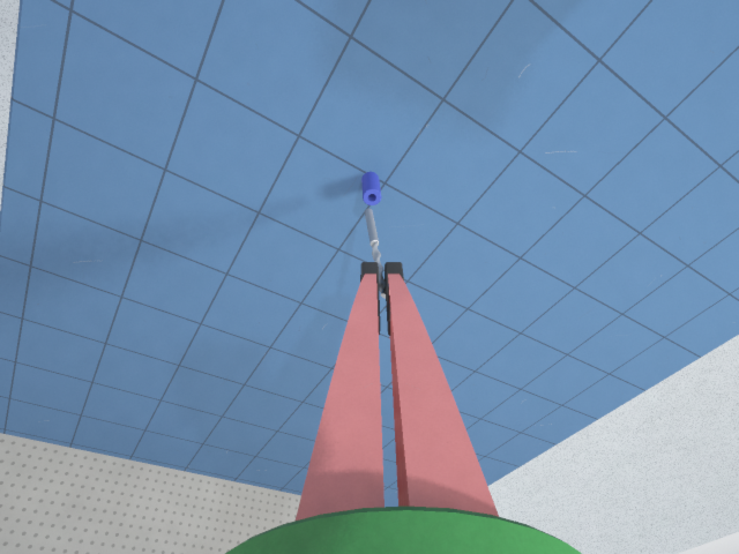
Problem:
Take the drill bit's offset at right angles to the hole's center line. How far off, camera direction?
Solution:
2.0 mm too far from the camera.

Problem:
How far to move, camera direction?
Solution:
2.0 mm toward the camera.

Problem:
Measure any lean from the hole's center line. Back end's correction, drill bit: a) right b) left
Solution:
b

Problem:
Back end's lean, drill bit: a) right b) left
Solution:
a

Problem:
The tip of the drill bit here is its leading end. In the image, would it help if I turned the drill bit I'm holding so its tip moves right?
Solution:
Yes

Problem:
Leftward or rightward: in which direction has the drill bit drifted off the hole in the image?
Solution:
Leftward

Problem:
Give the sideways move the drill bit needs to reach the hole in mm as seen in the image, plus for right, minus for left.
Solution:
+2.8 mm

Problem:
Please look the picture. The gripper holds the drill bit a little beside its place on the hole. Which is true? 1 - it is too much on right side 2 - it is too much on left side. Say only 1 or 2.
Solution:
2
